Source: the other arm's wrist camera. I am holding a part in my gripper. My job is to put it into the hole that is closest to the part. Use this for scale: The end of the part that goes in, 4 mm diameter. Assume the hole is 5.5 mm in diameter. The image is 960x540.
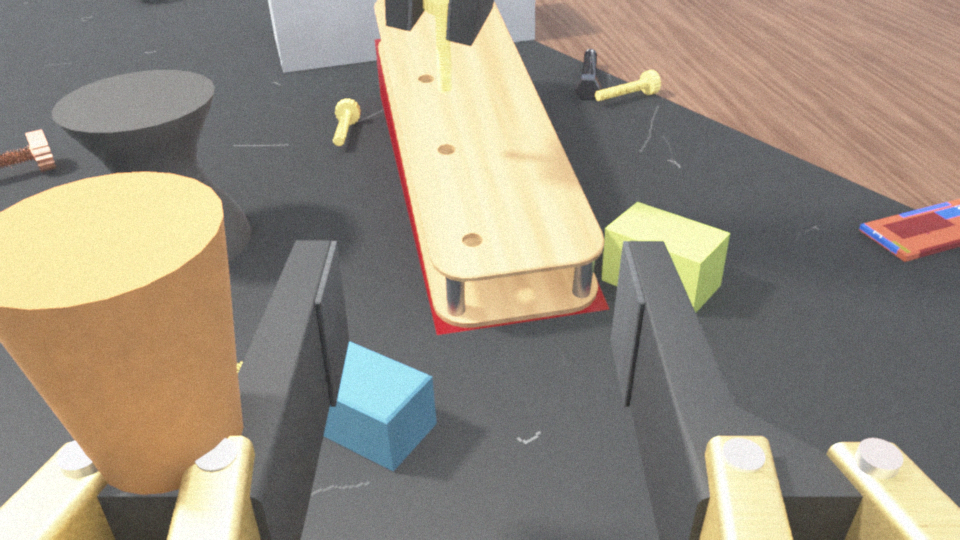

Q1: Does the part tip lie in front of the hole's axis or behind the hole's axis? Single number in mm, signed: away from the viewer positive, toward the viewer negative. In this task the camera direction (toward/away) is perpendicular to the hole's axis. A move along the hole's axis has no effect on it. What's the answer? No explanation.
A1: 0.7
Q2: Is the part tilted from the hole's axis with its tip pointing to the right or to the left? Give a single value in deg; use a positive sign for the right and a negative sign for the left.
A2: 0
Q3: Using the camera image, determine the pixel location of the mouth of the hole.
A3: (446, 149)
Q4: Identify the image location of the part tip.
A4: (444, 89)
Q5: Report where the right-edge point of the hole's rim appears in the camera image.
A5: (455, 149)
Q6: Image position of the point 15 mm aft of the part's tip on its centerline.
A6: (443, 40)
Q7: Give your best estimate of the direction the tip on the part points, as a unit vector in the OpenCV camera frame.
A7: [0.00, 0.70, 0.71]
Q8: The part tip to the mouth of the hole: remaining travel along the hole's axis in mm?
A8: 19.9 mm
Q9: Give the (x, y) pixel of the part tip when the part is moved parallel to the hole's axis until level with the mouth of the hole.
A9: (447, 148)
